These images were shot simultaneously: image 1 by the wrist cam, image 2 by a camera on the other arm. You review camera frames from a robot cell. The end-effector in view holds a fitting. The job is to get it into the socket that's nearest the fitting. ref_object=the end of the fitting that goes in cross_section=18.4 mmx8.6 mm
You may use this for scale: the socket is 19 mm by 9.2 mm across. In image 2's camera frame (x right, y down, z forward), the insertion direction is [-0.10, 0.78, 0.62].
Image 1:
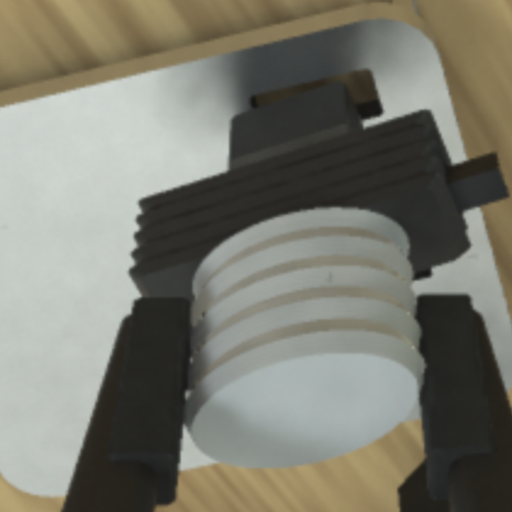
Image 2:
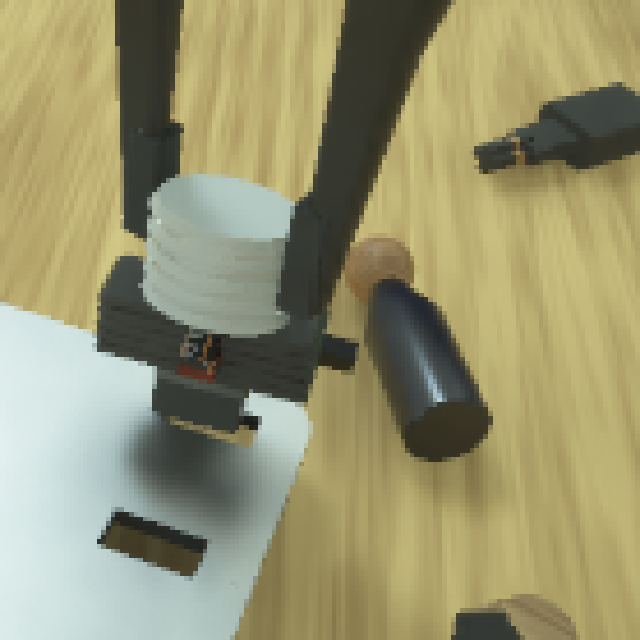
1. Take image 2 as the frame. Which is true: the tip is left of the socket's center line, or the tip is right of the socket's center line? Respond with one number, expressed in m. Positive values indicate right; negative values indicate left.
-0.0032

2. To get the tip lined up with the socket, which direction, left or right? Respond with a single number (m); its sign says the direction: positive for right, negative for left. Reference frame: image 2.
0.0032

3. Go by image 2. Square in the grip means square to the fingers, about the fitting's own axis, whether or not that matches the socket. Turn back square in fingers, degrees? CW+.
+20°

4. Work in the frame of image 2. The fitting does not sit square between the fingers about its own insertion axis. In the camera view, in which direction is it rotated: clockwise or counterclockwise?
Counterclockwise

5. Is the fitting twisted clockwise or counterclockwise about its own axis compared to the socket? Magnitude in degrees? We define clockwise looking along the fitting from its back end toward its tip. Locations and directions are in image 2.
Counterclockwise, 5 deg

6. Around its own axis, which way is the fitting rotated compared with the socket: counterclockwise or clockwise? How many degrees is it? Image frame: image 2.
Counterclockwise, 5 deg

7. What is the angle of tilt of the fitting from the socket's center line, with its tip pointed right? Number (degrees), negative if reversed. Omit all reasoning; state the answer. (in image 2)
0
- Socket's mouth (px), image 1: (316, 106)
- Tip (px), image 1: (296, 118)
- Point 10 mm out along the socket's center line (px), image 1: (318, 147)
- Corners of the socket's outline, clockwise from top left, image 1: (247, 96), (370, 67), (384, 115), (264, 143)
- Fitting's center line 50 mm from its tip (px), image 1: (303, 386)
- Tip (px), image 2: (198, 409)
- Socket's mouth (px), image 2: (212, 418)
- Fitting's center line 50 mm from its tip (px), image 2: (227, 221)
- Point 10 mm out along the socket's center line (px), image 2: (218, 384)
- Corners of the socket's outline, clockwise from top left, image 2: (177, 389), (263, 417), (249, 448), (161, 419)
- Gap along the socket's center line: 0.0015 m
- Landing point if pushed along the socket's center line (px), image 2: (197, 414)
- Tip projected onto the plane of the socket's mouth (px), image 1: (296, 112)
